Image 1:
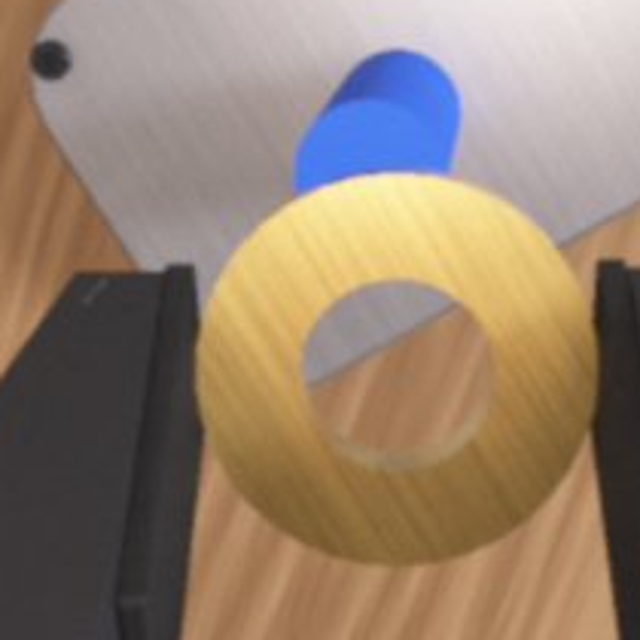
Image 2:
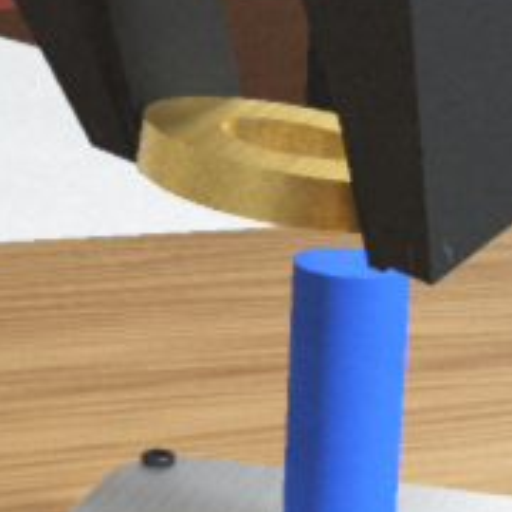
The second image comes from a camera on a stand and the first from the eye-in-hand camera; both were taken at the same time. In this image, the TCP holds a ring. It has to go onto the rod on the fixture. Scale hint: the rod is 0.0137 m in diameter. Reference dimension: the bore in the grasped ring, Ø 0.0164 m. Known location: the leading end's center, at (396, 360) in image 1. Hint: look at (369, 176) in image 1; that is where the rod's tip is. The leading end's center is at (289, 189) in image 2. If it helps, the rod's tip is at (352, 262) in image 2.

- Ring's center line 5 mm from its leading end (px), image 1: (397, 373)
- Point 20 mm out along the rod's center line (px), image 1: (348, 224)
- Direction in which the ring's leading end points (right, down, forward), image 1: [-0.01, -0.24, 0.97]
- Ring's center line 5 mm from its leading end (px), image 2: (296, 145)
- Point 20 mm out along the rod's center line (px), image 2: (360, 90)
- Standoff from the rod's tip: 10.9 mm
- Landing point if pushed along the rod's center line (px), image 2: (285, 286)
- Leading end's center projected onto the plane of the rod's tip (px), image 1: (404, 326)
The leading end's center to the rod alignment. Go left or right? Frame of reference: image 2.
Right
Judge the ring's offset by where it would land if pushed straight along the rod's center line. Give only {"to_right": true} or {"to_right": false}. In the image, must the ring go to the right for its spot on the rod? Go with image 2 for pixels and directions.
{"to_right": true}
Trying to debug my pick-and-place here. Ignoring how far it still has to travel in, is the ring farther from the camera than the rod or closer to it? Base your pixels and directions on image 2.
Closer
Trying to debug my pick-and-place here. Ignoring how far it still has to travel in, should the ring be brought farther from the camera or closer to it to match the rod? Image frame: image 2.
Farther
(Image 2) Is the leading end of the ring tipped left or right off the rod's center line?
Left
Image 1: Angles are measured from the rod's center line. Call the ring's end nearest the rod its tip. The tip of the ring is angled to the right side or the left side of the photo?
It is angled to the left side.
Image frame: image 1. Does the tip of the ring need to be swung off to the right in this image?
Yes.
